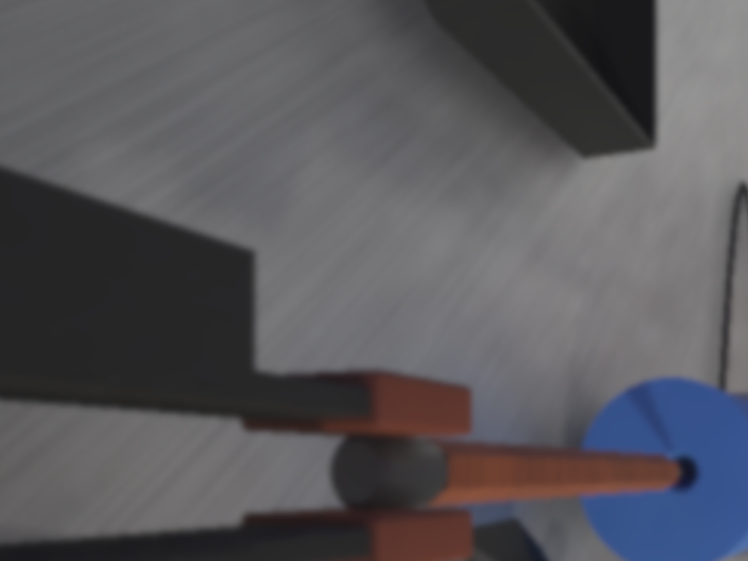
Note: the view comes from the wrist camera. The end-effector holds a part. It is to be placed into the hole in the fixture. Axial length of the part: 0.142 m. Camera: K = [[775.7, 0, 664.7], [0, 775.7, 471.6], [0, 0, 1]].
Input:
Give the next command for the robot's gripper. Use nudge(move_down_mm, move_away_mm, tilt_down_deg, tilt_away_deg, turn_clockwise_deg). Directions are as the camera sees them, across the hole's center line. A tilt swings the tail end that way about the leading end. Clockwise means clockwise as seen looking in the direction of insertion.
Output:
nudge(0.0, 1.3, 0, 0, 0)
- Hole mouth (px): (679, 472)
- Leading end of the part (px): (680, 472)
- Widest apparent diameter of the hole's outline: 35 px
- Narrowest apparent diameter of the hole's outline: 33 px
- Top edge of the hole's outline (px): (679, 454)
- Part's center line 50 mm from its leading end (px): (619, 472)
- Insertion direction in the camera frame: [0.31, 0.00, 0.95]
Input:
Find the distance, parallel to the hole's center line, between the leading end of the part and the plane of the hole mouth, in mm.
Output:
Can't tell exactly at this size: roughly 0 to 8 mm. A closer look would settle it.
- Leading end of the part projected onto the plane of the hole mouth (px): (683, 472)
